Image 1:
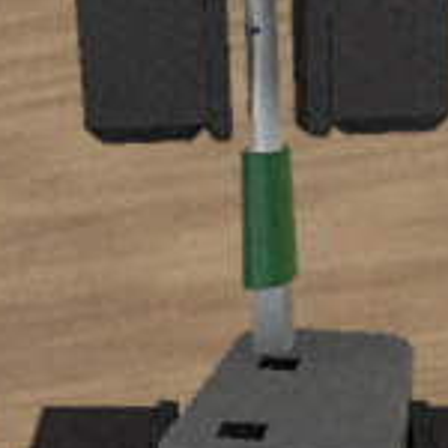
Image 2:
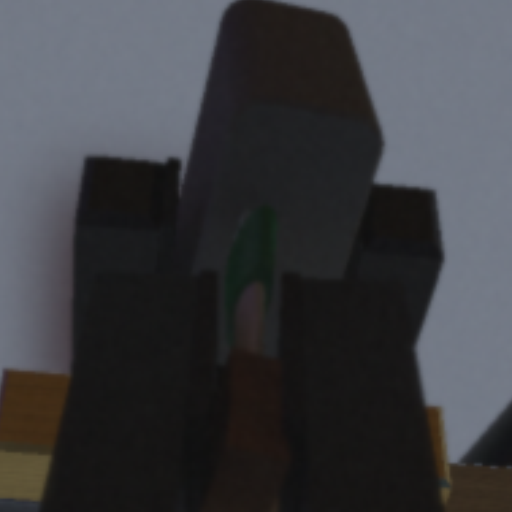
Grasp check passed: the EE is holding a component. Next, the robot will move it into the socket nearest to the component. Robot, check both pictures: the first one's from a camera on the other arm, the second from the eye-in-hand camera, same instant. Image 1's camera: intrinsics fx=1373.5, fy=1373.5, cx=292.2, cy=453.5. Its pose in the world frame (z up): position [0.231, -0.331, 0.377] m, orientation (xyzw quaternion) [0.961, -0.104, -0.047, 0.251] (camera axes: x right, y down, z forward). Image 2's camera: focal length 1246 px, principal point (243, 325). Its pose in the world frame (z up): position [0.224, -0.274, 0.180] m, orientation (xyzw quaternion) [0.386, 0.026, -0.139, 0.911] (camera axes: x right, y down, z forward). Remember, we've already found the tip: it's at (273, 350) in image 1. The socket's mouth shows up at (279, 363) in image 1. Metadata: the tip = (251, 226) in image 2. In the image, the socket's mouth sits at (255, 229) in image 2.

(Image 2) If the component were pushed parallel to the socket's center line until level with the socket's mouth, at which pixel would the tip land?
(251, 222)

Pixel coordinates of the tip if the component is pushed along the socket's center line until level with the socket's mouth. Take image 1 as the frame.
(273, 361)

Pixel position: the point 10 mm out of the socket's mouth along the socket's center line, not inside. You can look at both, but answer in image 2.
(259, 276)

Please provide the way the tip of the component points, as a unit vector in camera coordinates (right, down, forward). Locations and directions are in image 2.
[0.02, -0.53, 0.85]

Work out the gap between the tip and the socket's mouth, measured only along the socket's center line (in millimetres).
1.0

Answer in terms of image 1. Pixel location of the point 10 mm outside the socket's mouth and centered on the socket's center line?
(282, 249)

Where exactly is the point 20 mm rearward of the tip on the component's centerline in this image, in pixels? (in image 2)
(248, 322)

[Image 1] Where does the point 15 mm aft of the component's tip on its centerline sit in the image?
(266, 176)

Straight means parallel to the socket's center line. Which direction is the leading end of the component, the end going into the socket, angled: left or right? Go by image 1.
right

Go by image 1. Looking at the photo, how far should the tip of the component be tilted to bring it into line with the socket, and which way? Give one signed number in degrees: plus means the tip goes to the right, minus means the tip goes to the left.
-4°

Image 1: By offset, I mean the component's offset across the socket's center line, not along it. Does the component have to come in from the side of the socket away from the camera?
Yes

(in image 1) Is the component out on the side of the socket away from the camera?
Yes

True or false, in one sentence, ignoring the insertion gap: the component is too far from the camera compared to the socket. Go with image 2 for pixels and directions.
False, it is not too far from the camera.
